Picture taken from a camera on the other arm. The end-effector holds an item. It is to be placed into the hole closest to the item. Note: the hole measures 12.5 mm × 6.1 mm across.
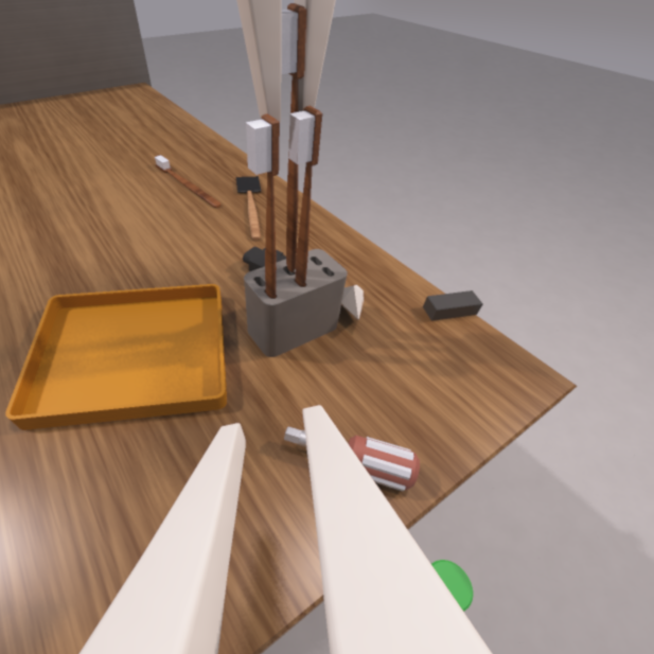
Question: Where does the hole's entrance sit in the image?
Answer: [288, 270]
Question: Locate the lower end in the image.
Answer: [290, 269]
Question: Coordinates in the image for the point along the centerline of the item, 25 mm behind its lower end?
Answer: [291, 240]
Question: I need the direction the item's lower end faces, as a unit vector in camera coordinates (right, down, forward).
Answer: [0.00, 0.62, 0.79]
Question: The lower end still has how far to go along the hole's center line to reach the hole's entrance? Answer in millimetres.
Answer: 1 mm
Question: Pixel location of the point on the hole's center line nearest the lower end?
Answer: [288, 269]
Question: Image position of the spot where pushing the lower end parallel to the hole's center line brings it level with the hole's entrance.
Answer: [290, 271]
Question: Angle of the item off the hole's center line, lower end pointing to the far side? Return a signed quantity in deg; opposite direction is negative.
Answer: 0.8
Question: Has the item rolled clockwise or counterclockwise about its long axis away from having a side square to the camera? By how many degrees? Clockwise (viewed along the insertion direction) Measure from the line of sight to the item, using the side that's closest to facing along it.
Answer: Hard to tell from this view: probably between 6.0° counterclockwise and 35.0° counterclockwise. A closer look or another angle would help.
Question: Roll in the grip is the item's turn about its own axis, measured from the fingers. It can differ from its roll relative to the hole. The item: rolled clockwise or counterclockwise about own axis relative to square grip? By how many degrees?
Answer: Can't tell exactly from this view: somewhere between 12.0° clockwise and 16.0° counterclockwise. I'd look again from closer, or from another side.
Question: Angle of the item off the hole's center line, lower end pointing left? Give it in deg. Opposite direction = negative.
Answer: -1.3
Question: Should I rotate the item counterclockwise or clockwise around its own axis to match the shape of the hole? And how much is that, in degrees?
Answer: Unclear from this view: somewhere between 21.0° clockwise and 8.0° counterclockwise. A closer look or another angle would help.
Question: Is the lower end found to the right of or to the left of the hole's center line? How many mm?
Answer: 2 mm right
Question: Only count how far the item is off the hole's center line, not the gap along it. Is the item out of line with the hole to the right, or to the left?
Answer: right
